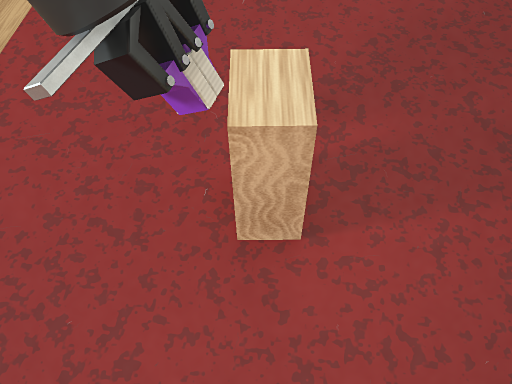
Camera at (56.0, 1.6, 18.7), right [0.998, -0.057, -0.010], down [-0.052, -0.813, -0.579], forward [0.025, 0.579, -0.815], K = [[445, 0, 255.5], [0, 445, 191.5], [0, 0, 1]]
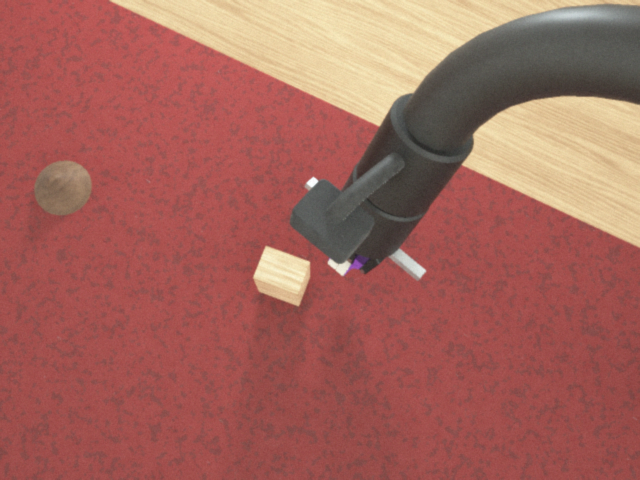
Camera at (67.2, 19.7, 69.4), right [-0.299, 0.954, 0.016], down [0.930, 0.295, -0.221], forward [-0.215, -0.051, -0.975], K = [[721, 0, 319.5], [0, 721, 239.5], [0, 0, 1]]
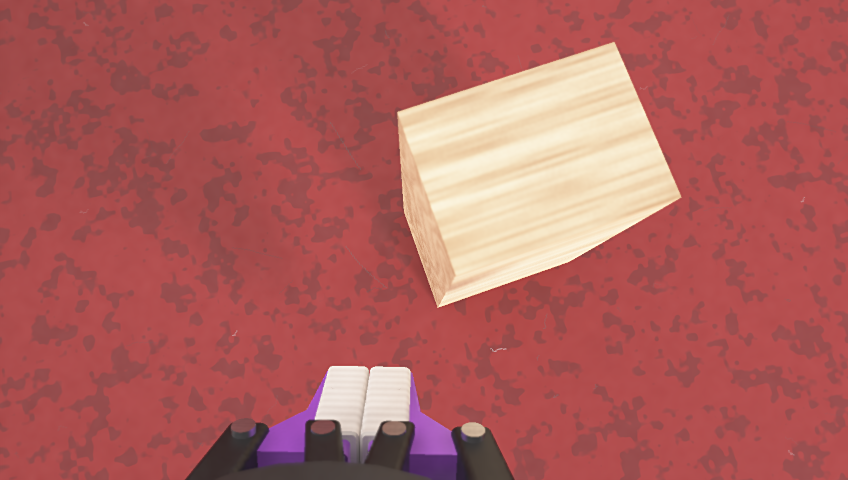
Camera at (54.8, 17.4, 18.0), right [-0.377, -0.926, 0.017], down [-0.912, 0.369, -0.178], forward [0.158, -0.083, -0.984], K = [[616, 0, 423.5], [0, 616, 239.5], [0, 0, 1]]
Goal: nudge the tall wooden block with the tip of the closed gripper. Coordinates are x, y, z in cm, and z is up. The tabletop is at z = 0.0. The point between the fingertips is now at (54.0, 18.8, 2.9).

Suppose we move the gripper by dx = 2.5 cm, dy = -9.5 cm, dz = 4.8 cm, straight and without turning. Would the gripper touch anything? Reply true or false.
true
